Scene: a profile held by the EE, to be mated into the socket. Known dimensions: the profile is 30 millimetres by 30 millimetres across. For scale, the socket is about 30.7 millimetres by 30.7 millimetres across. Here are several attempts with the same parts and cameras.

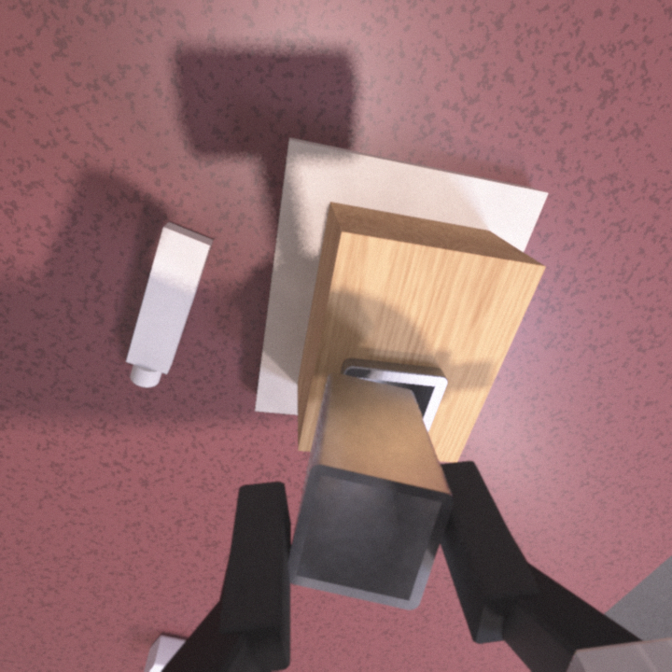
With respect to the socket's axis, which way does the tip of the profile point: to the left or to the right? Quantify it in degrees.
Right, 4 deg
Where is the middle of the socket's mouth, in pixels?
(385, 414)

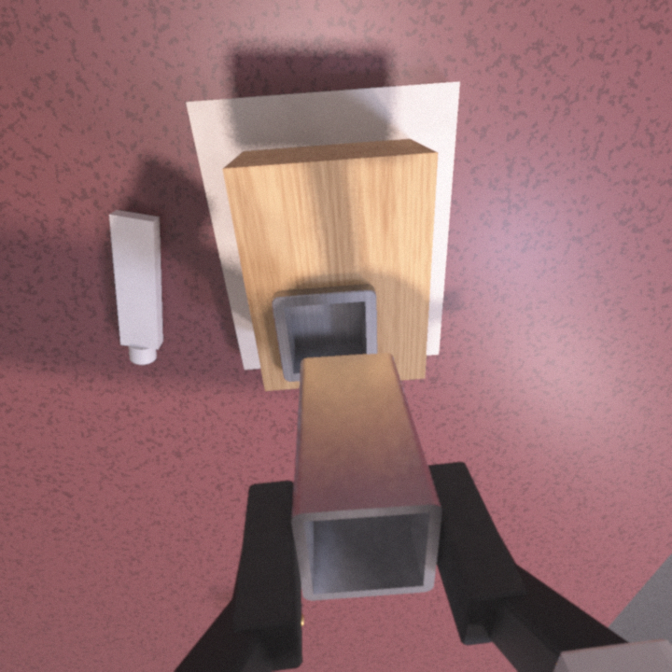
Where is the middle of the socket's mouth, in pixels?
(327, 339)

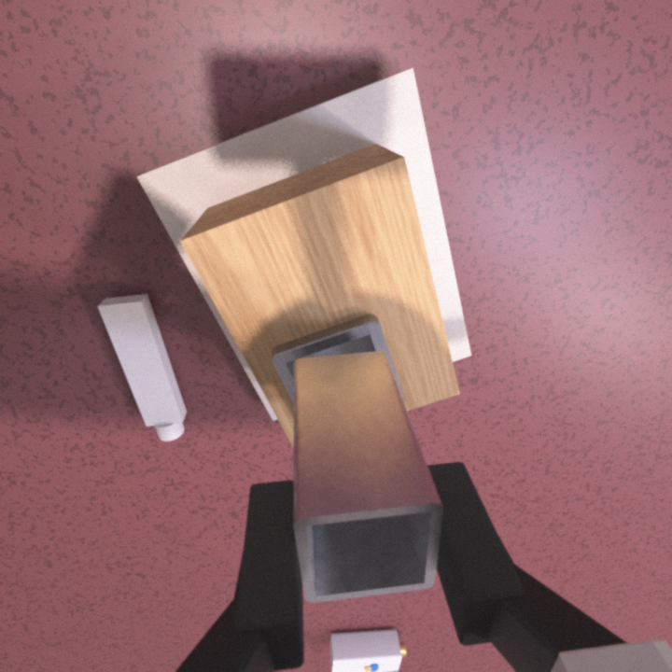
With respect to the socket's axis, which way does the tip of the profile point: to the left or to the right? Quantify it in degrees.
0 deg
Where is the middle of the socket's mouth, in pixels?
(341, 382)

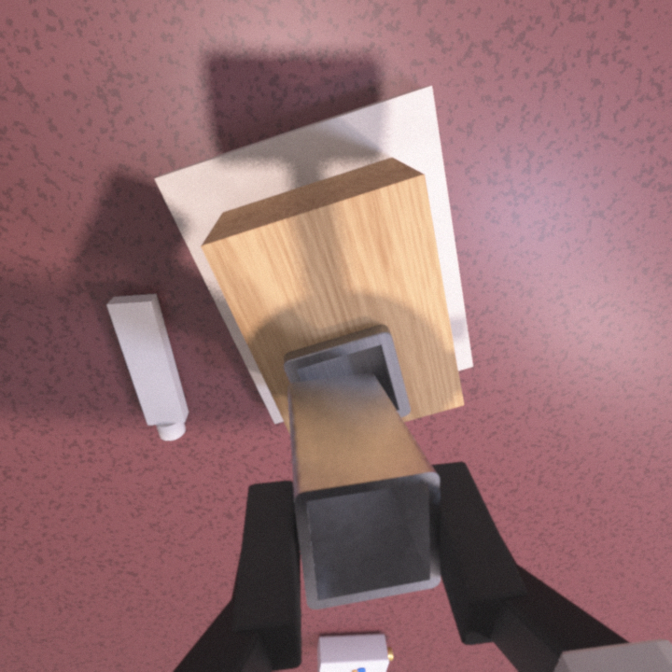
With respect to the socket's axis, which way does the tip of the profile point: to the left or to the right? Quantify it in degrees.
Left, 5 deg
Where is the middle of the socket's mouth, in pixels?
(350, 390)

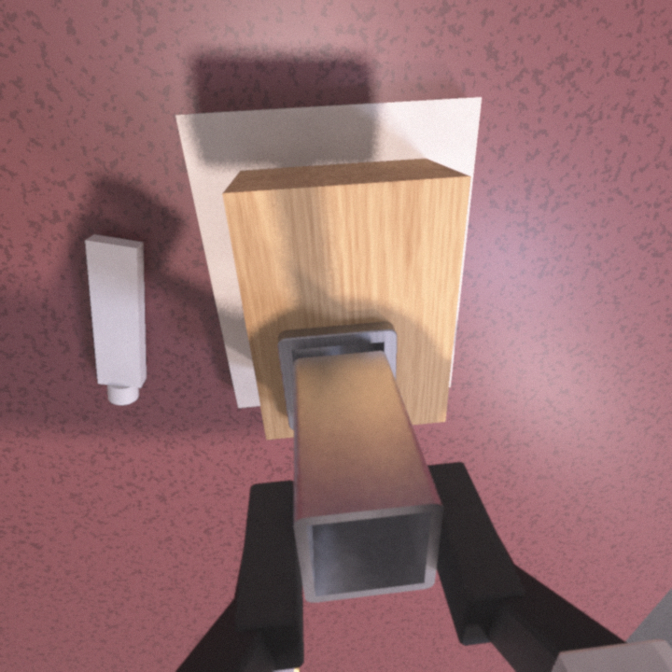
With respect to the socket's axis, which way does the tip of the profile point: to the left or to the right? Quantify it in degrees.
0 deg
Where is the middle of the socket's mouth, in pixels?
(340, 383)

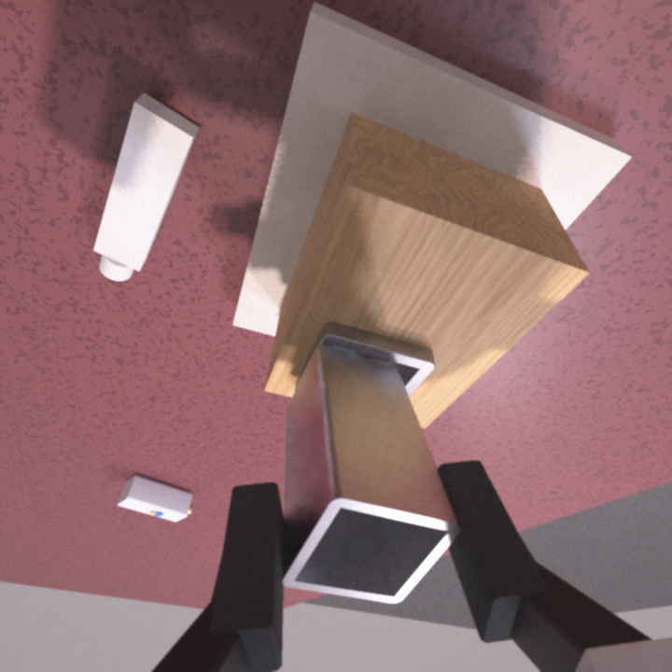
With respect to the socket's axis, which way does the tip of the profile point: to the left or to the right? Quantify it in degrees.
Left, 8 deg
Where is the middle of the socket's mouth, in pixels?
(360, 382)

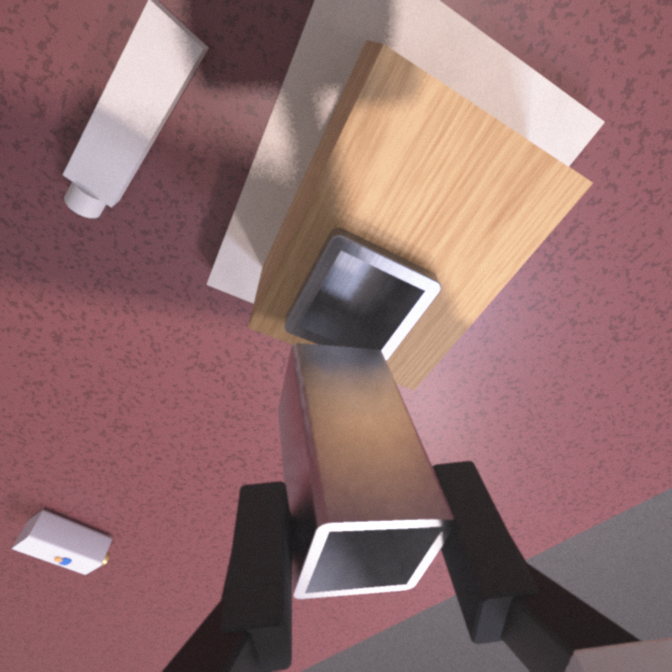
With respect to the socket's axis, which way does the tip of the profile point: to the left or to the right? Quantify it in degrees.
Left, 8 deg
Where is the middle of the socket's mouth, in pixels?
(360, 309)
